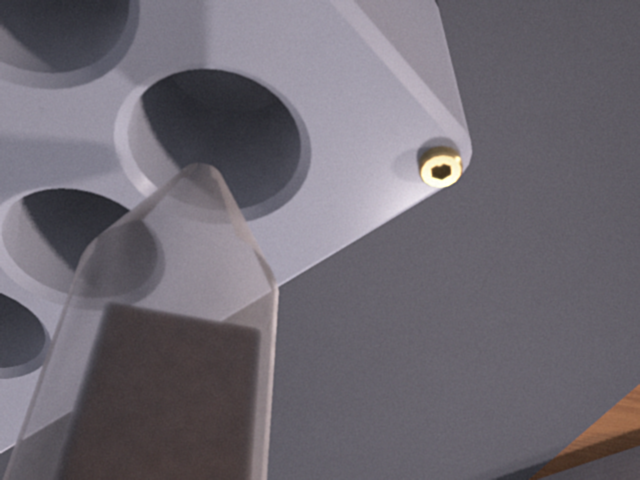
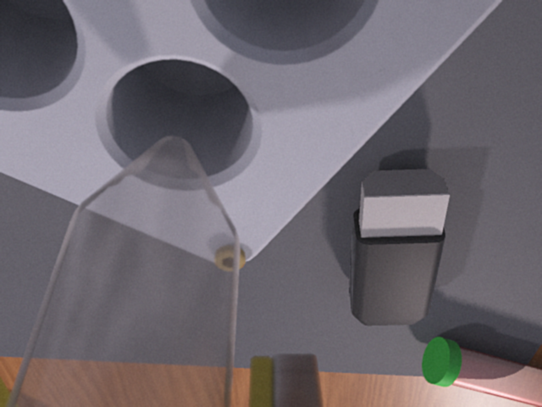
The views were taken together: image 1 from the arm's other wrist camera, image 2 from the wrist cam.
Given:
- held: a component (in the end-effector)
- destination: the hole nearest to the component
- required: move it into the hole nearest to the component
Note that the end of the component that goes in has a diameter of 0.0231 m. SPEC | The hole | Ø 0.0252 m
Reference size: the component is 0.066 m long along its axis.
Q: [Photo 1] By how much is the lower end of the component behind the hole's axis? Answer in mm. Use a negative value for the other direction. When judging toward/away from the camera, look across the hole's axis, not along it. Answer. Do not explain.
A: -0.1
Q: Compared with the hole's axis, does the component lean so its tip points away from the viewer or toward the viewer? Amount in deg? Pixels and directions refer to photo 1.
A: 0°
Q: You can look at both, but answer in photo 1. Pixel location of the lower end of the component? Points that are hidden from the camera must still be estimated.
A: (201, 179)
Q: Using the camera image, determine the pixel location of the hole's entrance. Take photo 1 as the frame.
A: (213, 151)
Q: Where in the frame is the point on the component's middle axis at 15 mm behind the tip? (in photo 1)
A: (186, 256)
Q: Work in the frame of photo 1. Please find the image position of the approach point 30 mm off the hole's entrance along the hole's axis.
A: (184, 308)
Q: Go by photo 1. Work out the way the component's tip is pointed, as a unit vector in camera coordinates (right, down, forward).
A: [0.00, -0.69, 0.72]
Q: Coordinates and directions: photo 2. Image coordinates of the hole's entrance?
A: (179, 129)
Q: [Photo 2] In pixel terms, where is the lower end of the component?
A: (174, 150)
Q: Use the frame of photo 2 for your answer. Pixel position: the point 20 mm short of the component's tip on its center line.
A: (156, 240)
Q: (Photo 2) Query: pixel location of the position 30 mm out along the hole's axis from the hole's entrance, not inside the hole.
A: (153, 262)
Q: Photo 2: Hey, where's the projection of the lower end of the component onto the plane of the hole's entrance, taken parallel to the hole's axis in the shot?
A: (179, 124)
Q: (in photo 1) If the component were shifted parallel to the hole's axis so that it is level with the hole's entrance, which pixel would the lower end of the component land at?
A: (207, 149)
